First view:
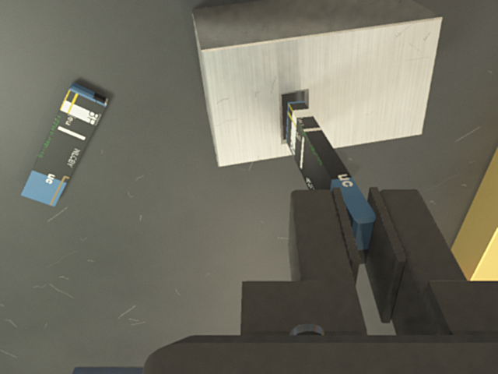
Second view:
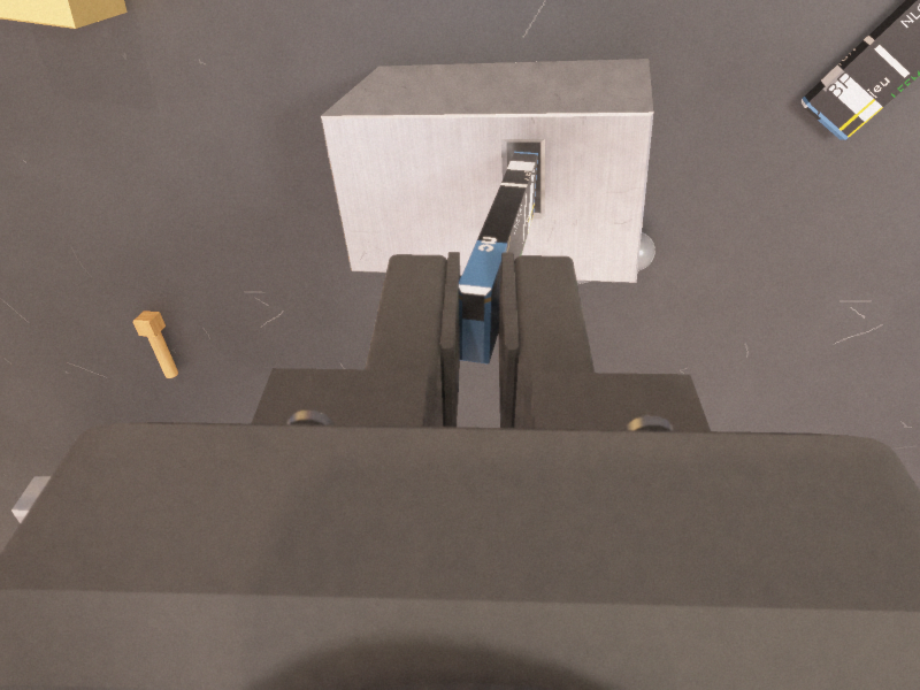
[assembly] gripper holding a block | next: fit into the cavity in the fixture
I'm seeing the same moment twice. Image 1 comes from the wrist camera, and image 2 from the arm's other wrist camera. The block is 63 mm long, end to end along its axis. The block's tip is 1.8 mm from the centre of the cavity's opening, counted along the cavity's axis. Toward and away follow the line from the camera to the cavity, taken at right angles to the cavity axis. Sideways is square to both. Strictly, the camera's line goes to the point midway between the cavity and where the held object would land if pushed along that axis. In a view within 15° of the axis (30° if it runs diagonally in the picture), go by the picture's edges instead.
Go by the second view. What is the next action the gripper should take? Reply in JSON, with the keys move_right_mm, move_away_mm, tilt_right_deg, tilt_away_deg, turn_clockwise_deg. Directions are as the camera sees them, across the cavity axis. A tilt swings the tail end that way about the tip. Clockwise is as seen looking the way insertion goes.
{"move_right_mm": -0.4, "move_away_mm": 0.4, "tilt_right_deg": 1, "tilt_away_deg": 0, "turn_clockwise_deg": -4}
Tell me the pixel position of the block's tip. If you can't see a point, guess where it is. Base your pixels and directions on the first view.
(294, 121)
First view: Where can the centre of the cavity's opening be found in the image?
(294, 117)
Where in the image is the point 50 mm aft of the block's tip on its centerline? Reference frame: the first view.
(343, 210)
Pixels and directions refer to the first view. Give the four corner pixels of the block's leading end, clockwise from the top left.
(289, 103), (300, 102), (298, 137), (288, 138)
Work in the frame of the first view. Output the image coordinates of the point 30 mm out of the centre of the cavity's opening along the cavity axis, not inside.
(318, 163)
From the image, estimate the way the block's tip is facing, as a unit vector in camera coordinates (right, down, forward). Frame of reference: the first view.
[-0.18, -0.59, 0.79]
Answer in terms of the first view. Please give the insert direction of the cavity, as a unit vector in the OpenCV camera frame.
[-0.16, -0.58, 0.79]
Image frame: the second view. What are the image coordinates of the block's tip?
(524, 182)
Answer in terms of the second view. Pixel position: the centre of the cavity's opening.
(523, 180)
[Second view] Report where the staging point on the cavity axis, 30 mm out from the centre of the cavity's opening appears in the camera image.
(505, 236)
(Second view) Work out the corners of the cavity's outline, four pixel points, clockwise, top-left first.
(505, 143), (540, 143), (540, 215), (508, 214)
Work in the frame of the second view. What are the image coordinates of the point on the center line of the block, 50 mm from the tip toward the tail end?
(487, 289)
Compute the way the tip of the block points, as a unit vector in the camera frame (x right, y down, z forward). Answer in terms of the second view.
[0.22, -0.59, 0.78]
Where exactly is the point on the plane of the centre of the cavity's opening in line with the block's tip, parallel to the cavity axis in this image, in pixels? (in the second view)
(525, 179)
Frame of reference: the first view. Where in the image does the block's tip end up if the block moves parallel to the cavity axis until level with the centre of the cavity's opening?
(292, 118)
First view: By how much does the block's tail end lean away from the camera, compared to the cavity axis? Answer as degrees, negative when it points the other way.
1
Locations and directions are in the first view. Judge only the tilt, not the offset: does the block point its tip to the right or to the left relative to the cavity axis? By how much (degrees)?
0 deg
